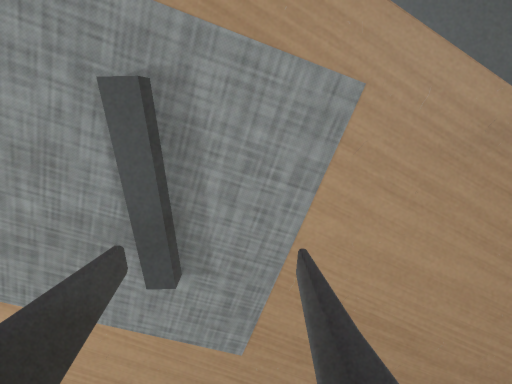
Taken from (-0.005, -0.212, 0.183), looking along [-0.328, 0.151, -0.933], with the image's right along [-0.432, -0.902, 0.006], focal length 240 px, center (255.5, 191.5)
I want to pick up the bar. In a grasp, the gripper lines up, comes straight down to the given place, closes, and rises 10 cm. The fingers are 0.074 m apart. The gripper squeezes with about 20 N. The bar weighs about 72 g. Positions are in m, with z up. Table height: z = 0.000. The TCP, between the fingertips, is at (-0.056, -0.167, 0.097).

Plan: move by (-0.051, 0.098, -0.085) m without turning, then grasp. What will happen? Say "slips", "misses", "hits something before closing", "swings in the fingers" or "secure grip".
secure grip
